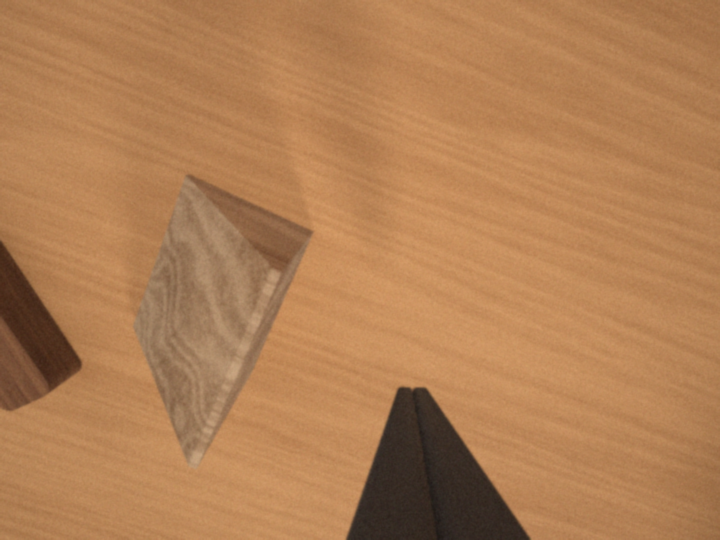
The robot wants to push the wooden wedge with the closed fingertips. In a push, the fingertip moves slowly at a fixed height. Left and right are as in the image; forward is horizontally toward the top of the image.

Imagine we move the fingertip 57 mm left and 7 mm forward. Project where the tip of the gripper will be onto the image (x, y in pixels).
(204, 373)

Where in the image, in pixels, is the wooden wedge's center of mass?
(222, 303)

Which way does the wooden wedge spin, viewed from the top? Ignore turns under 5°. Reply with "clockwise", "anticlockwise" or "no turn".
clockwise
